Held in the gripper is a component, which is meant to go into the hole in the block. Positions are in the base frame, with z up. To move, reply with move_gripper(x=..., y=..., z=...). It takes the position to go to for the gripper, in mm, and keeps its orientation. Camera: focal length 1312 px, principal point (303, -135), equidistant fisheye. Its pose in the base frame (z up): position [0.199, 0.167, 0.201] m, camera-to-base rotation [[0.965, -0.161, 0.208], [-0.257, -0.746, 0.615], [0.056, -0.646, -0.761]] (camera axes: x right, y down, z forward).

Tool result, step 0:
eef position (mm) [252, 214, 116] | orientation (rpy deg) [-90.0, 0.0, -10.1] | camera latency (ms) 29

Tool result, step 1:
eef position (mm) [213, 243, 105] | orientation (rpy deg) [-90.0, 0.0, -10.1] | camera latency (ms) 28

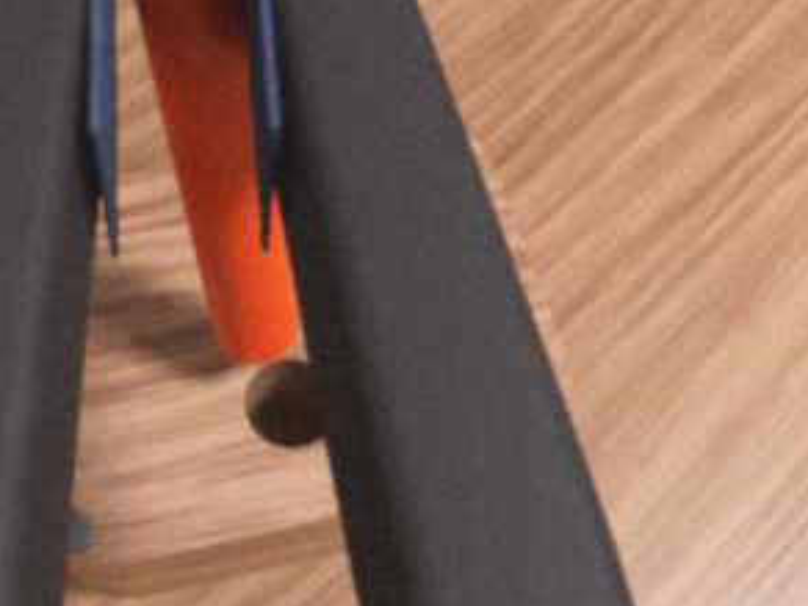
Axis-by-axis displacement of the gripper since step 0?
[-39, 29, -11]
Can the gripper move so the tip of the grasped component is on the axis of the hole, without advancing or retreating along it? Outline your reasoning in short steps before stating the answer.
Now at [213, 243, 105]
Move by [3, -8, 0]
x: 213 + 3 = 216
y: 243 - 8 = 235
z: 105 + 0 = 105
Answer: move_gripper(x=216, y=235, z=105)
